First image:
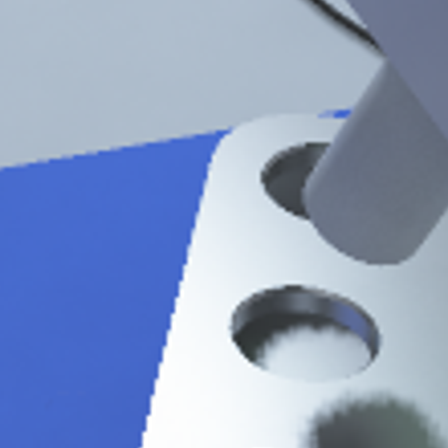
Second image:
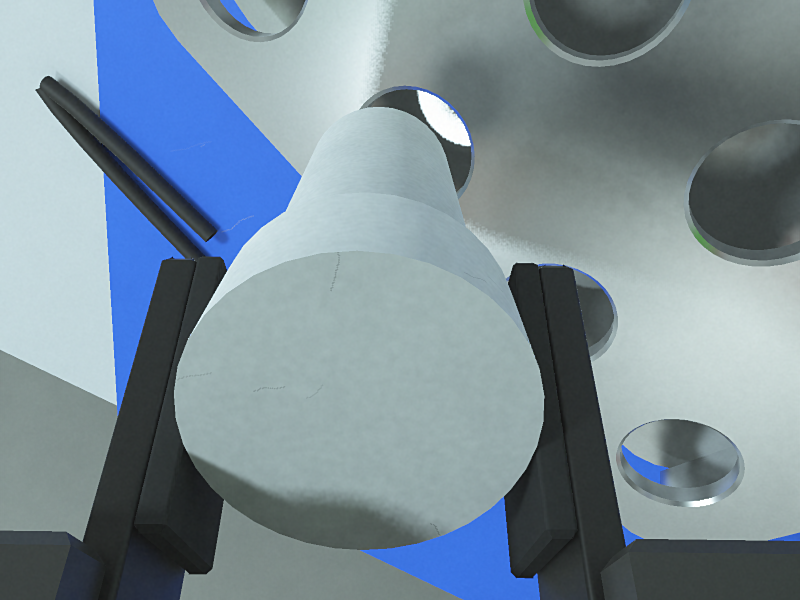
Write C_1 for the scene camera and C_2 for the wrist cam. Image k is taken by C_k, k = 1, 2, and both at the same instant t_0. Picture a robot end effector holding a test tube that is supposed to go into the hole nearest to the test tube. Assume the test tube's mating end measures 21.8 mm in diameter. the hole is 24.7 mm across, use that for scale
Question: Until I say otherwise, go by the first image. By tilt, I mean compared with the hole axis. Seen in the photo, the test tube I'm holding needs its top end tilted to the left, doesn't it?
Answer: Yes

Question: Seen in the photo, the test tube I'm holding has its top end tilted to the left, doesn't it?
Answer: No

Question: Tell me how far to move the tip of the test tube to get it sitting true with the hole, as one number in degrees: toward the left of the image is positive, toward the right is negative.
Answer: -17.5°

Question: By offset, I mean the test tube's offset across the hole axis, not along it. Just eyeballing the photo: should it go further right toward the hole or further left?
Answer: It should go further left.

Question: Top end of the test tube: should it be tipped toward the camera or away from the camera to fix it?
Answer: away

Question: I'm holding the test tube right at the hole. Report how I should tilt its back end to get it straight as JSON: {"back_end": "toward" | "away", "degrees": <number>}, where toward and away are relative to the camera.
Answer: {"back_end": "away", "degrees": 10.7}

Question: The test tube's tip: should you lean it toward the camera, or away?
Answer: toward
